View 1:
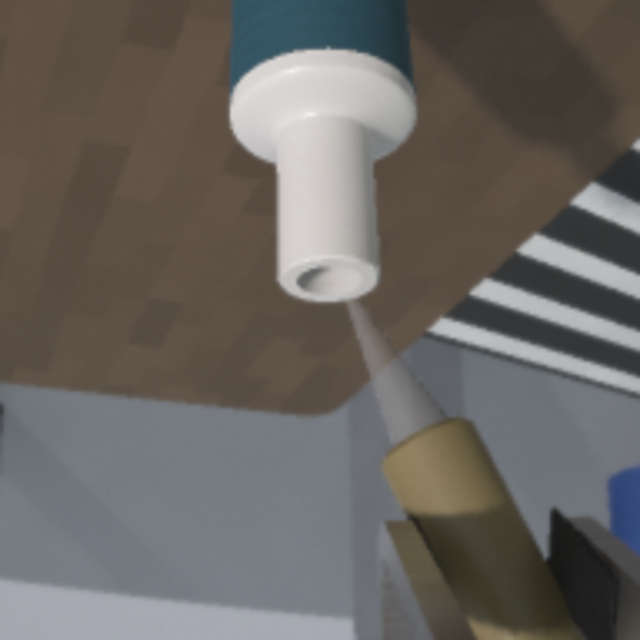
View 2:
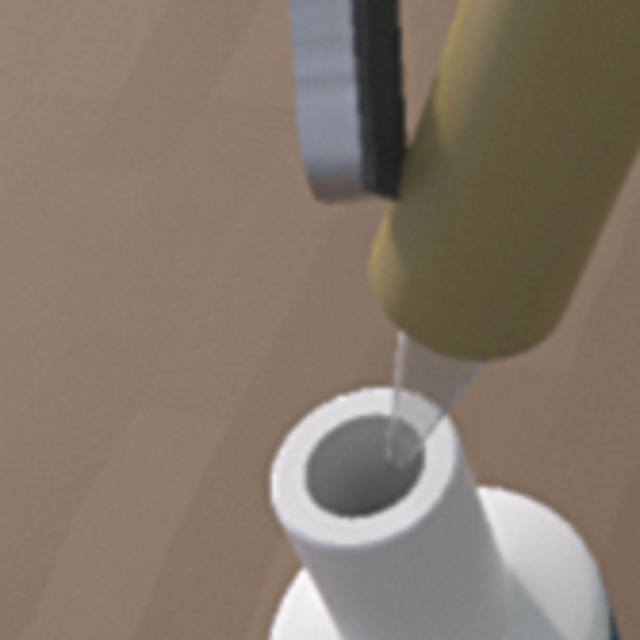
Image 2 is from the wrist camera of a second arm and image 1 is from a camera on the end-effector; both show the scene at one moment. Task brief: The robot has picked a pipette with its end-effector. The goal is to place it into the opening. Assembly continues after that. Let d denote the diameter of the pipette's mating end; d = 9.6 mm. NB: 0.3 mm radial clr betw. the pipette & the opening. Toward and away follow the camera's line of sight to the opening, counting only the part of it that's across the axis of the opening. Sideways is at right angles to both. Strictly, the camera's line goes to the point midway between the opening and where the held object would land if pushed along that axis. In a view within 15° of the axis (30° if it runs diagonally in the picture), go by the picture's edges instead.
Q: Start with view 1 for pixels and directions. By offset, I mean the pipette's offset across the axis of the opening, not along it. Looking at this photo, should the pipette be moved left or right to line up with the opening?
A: It should be moved left.

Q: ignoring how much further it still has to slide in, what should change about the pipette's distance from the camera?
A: make it closer

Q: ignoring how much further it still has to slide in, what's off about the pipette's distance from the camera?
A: it's too far

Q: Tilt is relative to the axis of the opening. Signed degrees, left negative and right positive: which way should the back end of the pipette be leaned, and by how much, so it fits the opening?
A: -24°

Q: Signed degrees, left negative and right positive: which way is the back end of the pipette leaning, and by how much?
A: +24°

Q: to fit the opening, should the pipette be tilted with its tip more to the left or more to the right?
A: right
